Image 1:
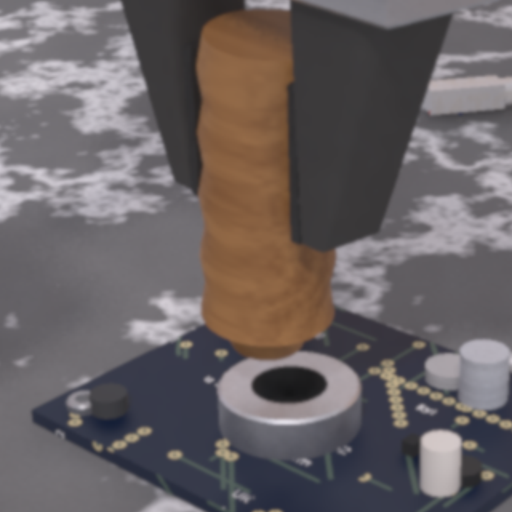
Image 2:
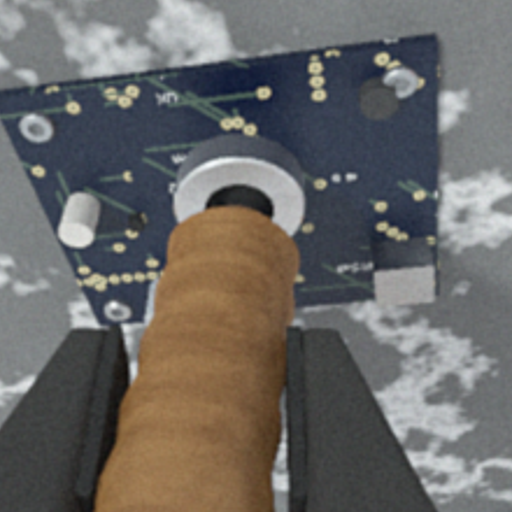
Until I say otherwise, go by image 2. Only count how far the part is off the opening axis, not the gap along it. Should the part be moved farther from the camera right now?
Yes

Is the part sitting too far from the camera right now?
No

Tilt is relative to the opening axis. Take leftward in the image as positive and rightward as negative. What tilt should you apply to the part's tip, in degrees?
5.8°

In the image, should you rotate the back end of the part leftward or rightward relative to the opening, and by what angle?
Rightward, 5.8°
